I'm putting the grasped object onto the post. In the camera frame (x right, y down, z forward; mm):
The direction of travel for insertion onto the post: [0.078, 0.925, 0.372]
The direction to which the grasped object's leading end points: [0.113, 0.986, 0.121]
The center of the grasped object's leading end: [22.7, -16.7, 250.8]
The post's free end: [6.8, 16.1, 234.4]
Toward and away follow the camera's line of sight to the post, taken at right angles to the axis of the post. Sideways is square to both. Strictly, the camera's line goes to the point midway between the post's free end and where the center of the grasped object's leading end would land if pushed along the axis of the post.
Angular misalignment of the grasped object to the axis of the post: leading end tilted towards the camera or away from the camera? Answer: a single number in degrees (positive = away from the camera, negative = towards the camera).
-15
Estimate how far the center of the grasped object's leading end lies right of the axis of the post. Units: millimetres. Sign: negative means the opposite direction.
17
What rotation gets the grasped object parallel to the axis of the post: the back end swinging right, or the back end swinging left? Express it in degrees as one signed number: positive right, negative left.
3
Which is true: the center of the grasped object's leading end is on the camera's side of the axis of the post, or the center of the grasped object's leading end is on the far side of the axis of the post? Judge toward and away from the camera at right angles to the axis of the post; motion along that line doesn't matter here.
far side
